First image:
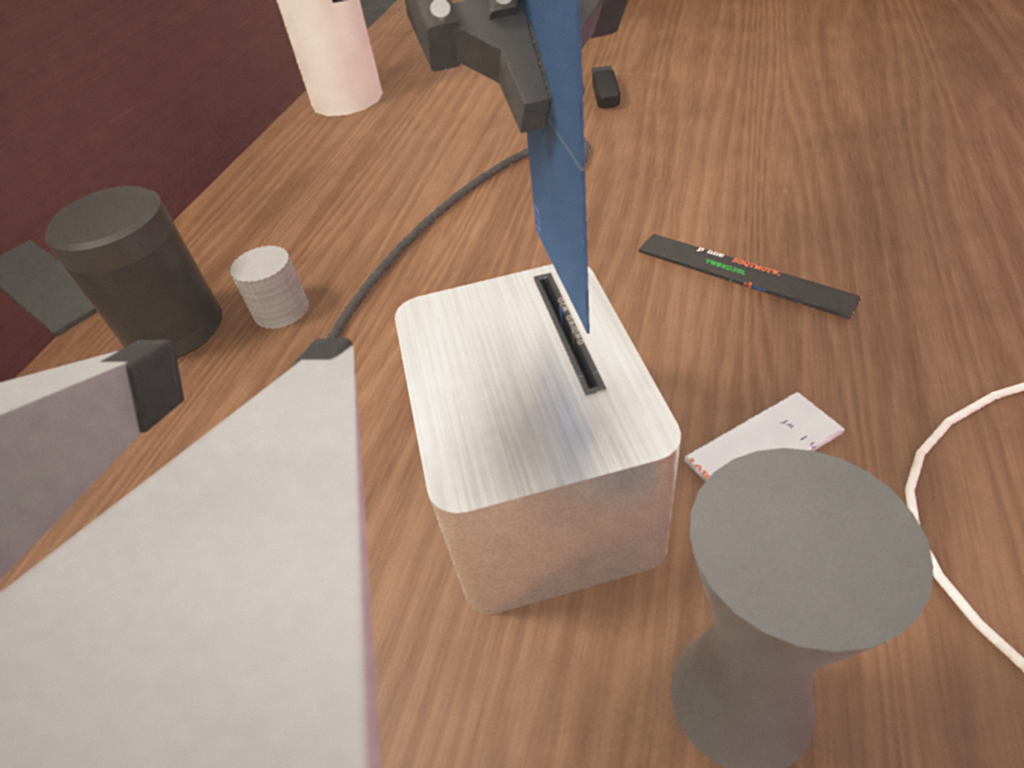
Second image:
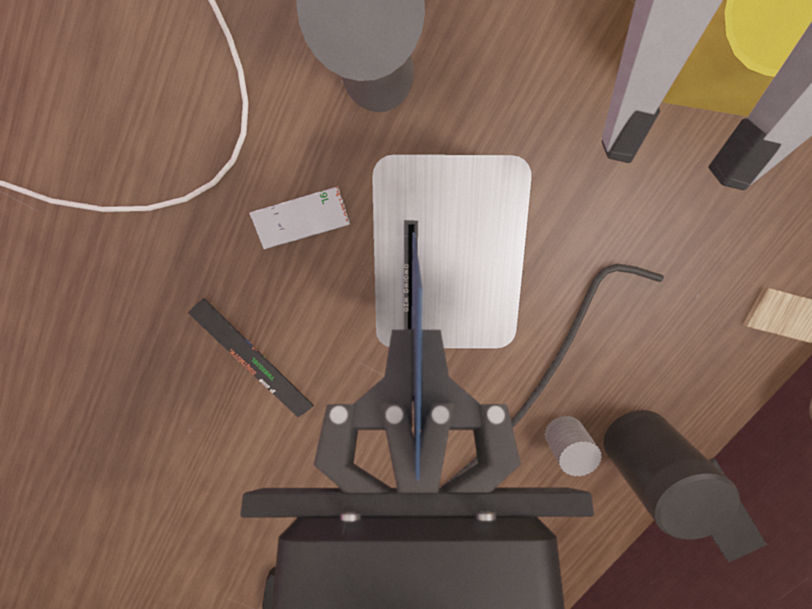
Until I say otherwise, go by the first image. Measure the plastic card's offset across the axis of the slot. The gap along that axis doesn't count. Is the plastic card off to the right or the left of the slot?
It's off to the left.
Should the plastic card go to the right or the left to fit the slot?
It should go to the right.
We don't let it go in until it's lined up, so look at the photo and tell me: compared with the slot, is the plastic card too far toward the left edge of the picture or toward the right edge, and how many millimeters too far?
Toward the left edge, 1 mm
